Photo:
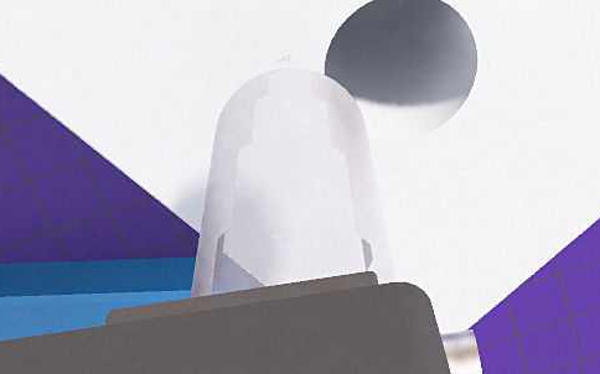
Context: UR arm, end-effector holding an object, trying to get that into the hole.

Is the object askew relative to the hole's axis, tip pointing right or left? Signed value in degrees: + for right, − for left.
2
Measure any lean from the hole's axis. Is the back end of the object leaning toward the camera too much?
Yes
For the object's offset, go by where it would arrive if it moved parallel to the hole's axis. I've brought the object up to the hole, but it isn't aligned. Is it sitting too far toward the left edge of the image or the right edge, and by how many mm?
The left edge, 20 mm
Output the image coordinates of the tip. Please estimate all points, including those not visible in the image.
x=290, y=141
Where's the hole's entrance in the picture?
x=400, y=69
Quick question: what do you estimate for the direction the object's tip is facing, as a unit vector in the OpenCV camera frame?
[0.03, -0.47, 0.88]
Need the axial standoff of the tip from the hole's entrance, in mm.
17
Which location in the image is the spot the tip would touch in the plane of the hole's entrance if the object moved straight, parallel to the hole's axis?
x=281, y=98
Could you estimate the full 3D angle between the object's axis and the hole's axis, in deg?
8
